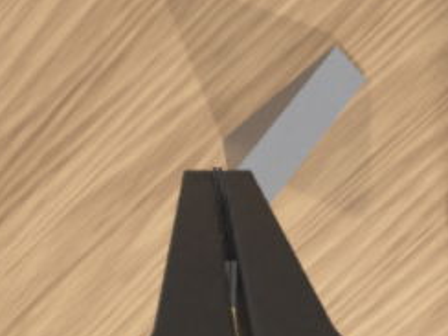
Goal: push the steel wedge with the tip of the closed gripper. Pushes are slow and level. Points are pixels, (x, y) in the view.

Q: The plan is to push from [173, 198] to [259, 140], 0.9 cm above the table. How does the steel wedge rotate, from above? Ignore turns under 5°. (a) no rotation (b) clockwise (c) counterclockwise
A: a

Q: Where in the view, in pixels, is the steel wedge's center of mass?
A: [280, 134]

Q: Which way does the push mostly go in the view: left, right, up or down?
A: right
